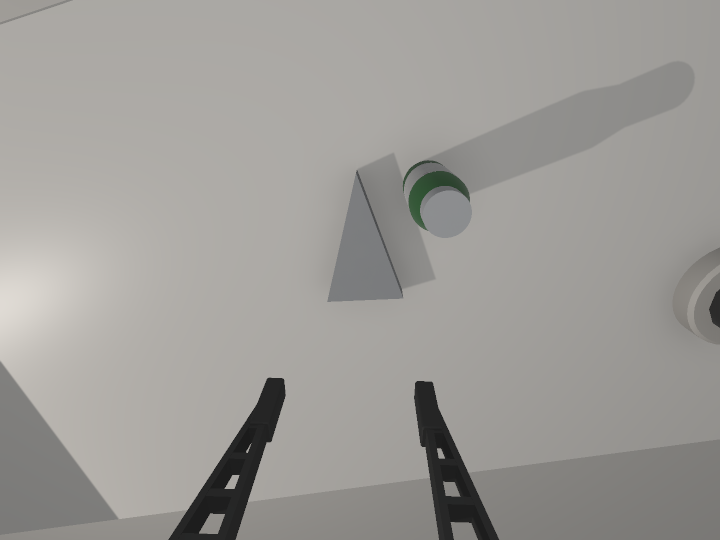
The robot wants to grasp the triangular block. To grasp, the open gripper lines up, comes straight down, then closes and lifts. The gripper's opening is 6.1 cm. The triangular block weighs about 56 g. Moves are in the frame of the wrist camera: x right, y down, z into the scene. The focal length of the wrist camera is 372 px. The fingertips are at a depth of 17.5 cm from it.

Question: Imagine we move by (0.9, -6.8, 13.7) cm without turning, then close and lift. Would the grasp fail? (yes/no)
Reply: no
